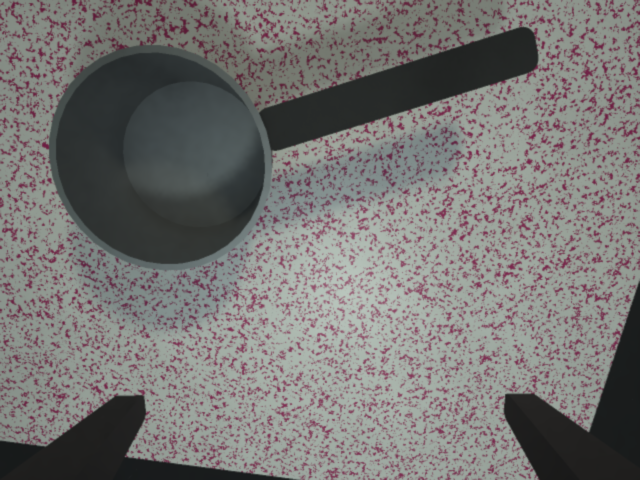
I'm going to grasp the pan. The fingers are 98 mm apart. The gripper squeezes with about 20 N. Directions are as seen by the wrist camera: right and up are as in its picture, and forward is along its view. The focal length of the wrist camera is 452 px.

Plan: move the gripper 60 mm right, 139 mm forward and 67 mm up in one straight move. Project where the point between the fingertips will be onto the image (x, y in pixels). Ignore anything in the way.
(424, 201)

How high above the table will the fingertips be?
40 mm

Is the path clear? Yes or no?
Yes
